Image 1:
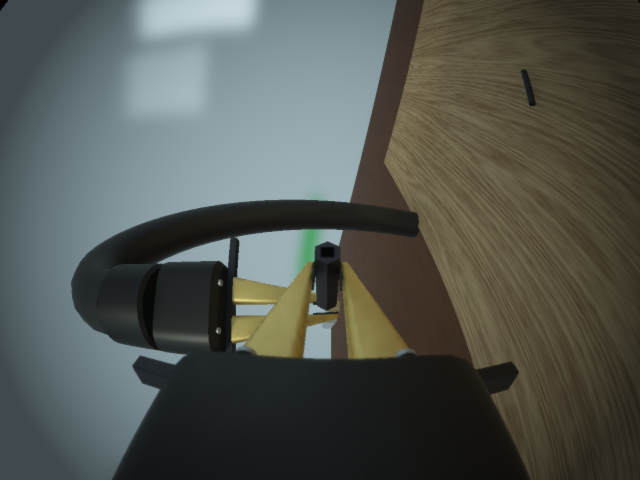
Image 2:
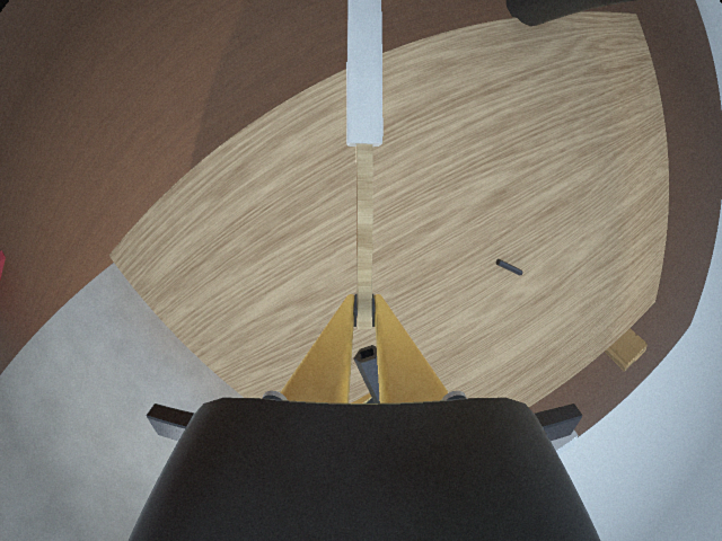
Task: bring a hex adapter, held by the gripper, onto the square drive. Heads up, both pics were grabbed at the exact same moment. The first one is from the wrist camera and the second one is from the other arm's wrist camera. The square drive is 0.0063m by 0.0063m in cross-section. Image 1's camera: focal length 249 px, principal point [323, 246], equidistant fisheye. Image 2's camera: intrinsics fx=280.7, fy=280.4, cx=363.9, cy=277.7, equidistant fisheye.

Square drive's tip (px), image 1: [335, 305]
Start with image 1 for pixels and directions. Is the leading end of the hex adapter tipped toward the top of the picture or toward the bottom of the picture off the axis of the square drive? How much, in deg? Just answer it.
Down, 19°
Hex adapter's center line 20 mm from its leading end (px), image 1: [327, 284]
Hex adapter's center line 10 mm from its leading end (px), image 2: [373, 368]
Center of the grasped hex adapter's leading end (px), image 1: [326, 301]
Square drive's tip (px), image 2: [364, 325]
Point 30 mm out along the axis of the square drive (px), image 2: [364, 373]
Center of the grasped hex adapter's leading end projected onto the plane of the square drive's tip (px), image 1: [326, 304]
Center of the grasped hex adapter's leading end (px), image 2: [366, 353]
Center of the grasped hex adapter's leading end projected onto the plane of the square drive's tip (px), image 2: [366, 332]
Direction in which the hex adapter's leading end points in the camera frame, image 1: [0.01, 0.66, 0.75]
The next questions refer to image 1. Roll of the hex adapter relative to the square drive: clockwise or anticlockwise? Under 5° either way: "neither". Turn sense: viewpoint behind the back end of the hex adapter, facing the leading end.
neither
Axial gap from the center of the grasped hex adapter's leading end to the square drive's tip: 12.0 mm
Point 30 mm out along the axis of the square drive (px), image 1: [339, 297]
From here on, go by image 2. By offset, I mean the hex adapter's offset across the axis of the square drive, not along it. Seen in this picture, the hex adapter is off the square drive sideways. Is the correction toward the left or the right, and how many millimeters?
Toward the left, 1.2 mm
